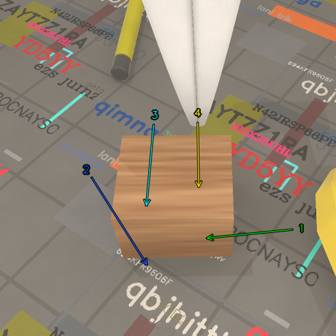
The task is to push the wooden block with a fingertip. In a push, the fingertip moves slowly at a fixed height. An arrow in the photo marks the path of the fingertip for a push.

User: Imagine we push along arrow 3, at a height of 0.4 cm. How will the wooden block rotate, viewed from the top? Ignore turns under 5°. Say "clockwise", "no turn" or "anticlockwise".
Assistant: anticlockwise
